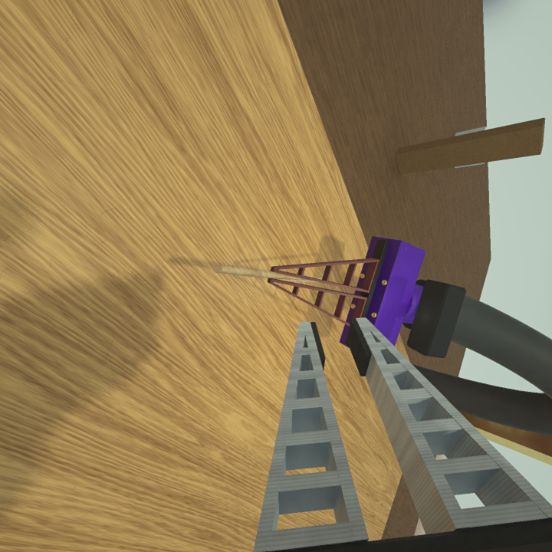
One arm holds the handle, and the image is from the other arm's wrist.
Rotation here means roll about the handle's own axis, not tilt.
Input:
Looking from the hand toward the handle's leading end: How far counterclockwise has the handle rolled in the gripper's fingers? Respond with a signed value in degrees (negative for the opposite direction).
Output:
-15
